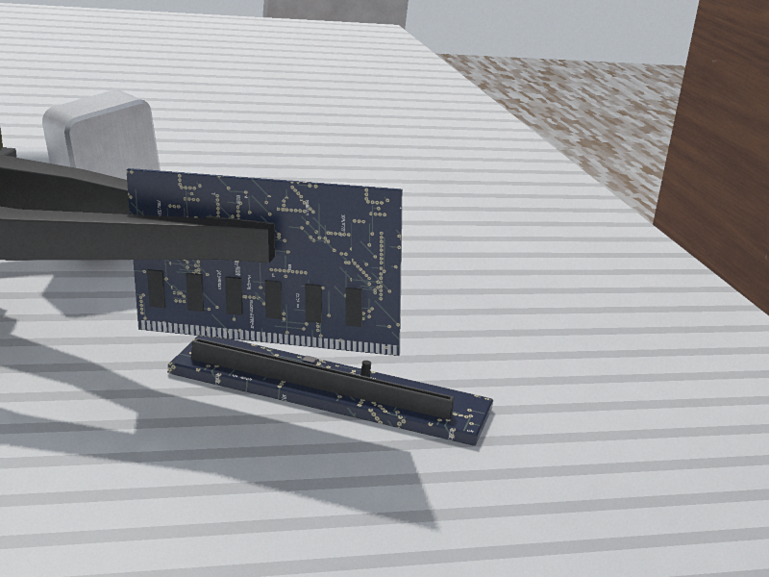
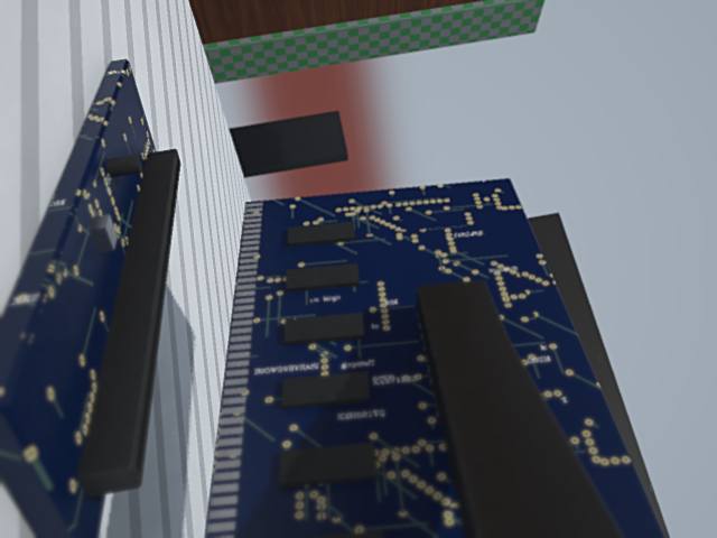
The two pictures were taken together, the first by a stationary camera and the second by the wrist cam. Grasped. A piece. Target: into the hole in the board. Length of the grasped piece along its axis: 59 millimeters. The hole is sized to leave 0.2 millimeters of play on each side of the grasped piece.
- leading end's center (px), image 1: [266, 341]
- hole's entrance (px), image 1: [320, 368]
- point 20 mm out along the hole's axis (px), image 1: [326, 316]
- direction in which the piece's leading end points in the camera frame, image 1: [-0.01, 0.92, 0.40]
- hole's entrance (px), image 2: [164, 268]
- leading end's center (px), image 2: [227, 356]
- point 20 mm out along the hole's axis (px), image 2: [272, 249]
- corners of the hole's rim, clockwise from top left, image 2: [177, 158], [179, 165], [142, 462], [138, 453]
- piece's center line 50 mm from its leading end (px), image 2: [519, 330]
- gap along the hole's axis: 9.7 mm
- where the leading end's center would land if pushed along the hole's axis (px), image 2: [170, 367]
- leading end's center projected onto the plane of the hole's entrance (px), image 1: [264, 367]
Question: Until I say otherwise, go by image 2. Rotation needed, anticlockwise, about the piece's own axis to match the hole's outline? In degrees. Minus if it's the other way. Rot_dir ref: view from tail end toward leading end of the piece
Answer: -4
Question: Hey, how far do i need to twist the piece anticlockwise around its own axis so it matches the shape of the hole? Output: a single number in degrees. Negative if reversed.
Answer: -4
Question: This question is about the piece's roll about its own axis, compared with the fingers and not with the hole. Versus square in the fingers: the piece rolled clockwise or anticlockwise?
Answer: anticlockwise
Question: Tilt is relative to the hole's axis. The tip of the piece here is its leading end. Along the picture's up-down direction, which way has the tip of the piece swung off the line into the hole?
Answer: Upward
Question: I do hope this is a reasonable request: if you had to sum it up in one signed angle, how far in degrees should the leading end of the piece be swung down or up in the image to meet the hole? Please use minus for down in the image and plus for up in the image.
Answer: -5°
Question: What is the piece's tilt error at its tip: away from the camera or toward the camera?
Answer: The tip is off by 3° away from the camera.
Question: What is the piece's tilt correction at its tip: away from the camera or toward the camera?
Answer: The tip needs 3° toward the camera.
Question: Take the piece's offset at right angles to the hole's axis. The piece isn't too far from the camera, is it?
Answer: No, it isn't.
